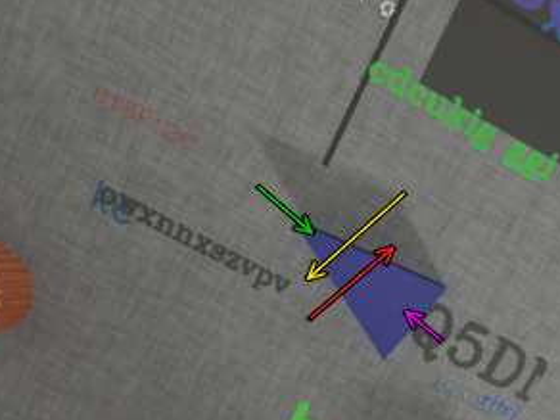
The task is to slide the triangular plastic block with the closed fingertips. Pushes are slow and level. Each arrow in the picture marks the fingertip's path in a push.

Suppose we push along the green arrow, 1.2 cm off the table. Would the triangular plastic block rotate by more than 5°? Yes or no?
No
